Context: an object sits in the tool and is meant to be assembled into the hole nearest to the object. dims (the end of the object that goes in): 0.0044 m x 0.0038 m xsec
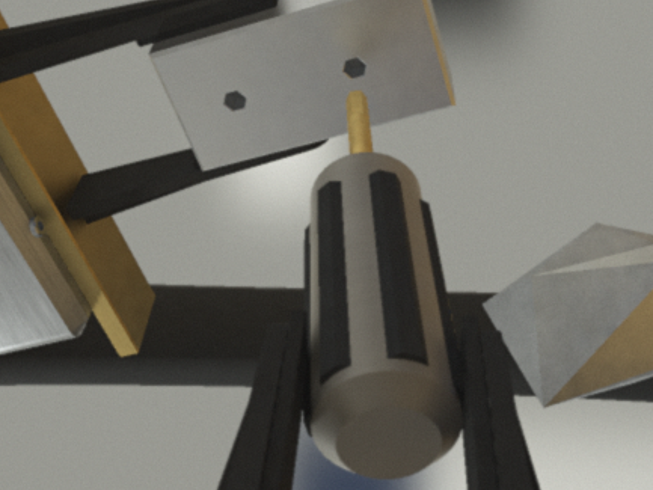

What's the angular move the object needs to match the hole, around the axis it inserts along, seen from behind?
11 degrees counterclockwise
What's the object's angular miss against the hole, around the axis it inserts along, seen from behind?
11 degrees clockwise
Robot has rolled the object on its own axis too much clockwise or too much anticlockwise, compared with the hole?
clockwise
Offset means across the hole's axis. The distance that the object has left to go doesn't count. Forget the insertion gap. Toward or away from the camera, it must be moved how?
Toward the camera
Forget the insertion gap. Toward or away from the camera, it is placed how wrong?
Too far away from the camera
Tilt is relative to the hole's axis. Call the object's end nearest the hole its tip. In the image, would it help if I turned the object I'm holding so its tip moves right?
Yes
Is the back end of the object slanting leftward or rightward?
It slants rightward.
